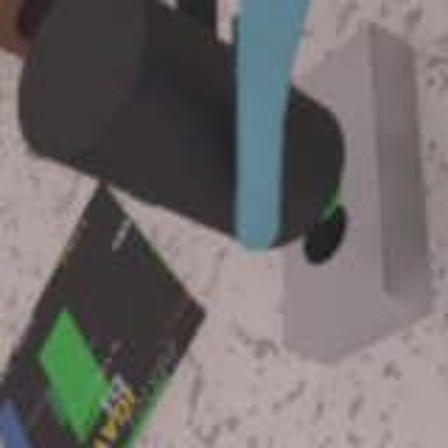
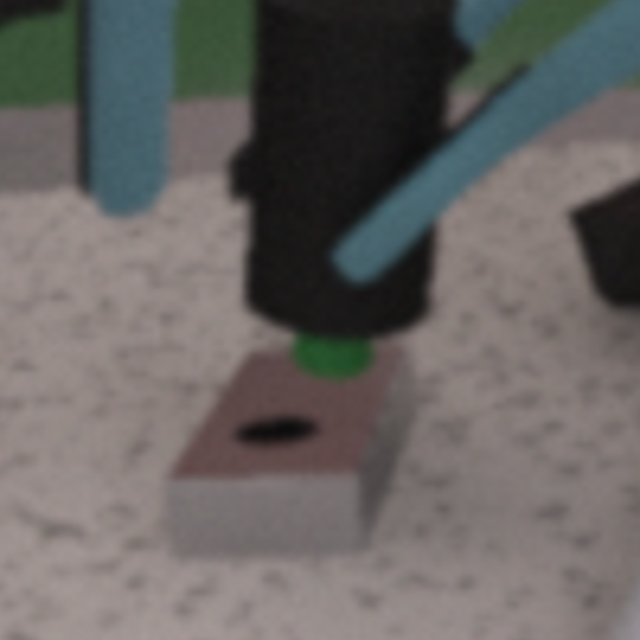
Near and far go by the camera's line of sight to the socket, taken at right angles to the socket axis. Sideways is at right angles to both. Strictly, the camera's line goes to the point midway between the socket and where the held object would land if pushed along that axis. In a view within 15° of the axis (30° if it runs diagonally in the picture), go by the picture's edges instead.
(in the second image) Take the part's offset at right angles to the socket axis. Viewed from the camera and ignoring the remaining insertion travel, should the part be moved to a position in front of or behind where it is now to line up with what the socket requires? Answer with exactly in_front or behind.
behind
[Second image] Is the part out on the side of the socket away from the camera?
No
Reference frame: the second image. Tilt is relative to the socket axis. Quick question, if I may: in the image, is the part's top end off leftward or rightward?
It is off 8° rightward.
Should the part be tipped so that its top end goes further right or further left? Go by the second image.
left
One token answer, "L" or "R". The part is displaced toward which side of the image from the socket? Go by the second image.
R
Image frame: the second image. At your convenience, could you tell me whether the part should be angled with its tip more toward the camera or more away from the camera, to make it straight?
Toward
